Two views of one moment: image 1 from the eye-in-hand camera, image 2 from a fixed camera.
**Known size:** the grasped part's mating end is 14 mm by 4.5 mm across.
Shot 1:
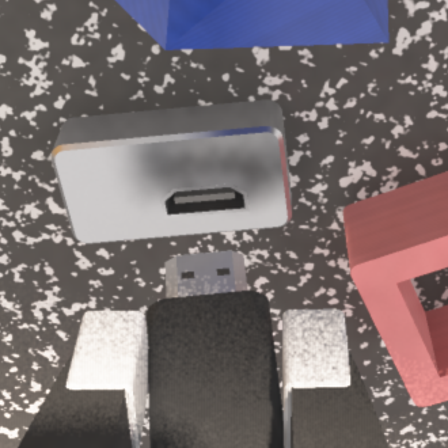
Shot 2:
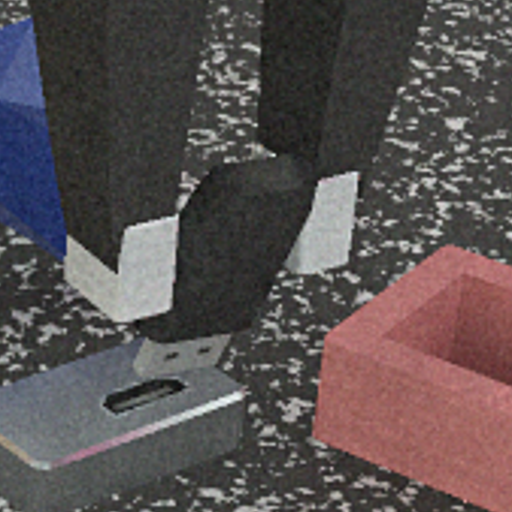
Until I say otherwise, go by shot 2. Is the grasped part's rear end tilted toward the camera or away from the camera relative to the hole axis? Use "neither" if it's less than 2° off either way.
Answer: toward
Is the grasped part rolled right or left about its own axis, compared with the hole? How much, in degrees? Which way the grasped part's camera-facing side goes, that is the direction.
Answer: left, 6°
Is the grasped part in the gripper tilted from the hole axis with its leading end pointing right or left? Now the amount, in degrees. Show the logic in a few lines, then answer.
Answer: Leading end at [170, 361]
30 mm back along its center line: [242, 220]
If it were straight, that would be at [186, 185]
The difference has a component of 57.9 px right
At about 6.92 px/mm, that's 57.9 / 6.92 = 8.4 mm
Its rear end leans asin(8.4 / 30) = 16° that way, so its leading end points left
Answer: left, 16°
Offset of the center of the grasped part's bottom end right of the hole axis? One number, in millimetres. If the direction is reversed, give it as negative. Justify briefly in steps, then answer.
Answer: Leading end at [170, 361], hole at [142, 394]
Gap along the axis ≈ 9.1 mm
Pushed straight in, it lands at [166, 412]
Its miss has a component of 25.1 px right
Scale that way ≈ 6.51 px/mm
Offset = 25.1 / 6.51 = 3.9 mm
Answer: 3.9
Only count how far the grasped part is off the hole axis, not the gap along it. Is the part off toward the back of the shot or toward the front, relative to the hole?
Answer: Toward the front
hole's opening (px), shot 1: [204, 200]
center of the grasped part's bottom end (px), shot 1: [204, 258]
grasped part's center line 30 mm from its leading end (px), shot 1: [217, 426]
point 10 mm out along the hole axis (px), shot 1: [200, 235]
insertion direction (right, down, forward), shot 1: [-0.01, -0.51, 0.86]
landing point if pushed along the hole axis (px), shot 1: [207, 226]
